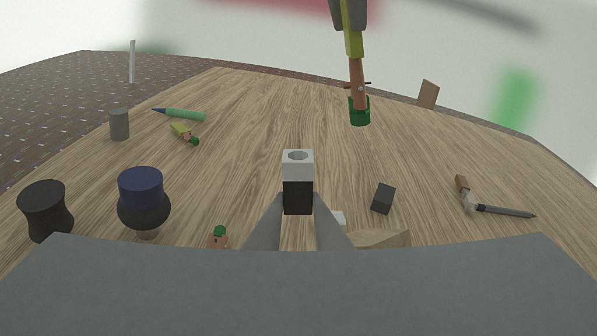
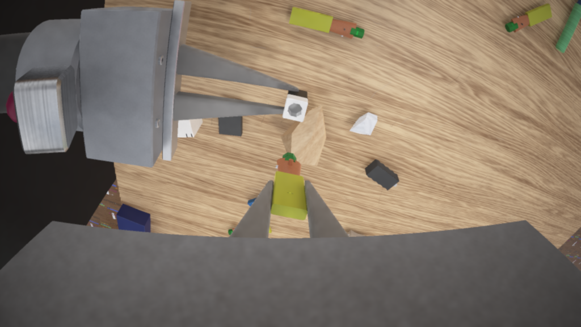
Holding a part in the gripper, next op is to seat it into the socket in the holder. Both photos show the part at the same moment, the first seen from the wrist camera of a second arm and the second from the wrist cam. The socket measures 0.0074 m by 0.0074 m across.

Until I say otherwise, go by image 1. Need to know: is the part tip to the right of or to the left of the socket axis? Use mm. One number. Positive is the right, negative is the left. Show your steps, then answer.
Tip at (360, 123), socket at (297, 155)
Gap along the axis ≈ 12.0 mm
Pushed straight in, it lands at (357, 152)
Its miss has a component of 59.4 px to the right
Scale that way ≈ 2.66 px/mm
Offset = 59.4 / 2.66 = 22.3 mm
=> +22.3

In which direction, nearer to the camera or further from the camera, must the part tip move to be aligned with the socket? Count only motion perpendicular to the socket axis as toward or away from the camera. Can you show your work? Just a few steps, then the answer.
Image 1: tip at (360, 123), socket at (297, 155)
Image 2: tip at (288, 158), socket at (295, 110)
Let g be the gap along the axis, d the offset away from image 1's camera, and s the offset to the right in image 1
s ≈ 22.4 mm
In image 1 it looks 11.8 mm out along the axis: 0.89 g + 0.45 d - 0.05 s = 11.8
In image 2 it looks -0.4 mm across the axis (right is positive): 0.97 d - 0.24 s = -0.4
Solving: g = 11.9 mm, d = 5.1 mm
=> Nearer

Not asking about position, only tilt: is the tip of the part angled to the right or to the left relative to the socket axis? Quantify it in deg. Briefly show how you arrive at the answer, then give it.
Tip at (360, 123)
30 mm back along its center line: (353, 40)
If it were straight, that would be at (366, 40)
The difference has a component of 12.8 px to the left
At about 2.96 px/mm, that's 12.8 / 2.96 = 4.3 mm
Its back end leans asin(4.3 / 30) = 8° that way, so its tip points to the right
=> Right, 8°

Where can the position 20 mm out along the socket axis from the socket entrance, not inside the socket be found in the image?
(297, 103)

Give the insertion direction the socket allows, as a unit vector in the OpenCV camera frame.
[0.00, 0.87, 0.49]

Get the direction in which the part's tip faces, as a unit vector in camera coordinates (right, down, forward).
[0.14, 0.87, 0.47]

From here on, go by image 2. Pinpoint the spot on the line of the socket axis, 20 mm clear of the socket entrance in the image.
(293, 123)

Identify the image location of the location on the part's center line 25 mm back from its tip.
(289, 178)

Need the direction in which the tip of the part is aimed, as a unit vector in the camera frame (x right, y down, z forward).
[0.00, -0.36, 0.93]

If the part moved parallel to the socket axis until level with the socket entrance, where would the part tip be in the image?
(290, 148)
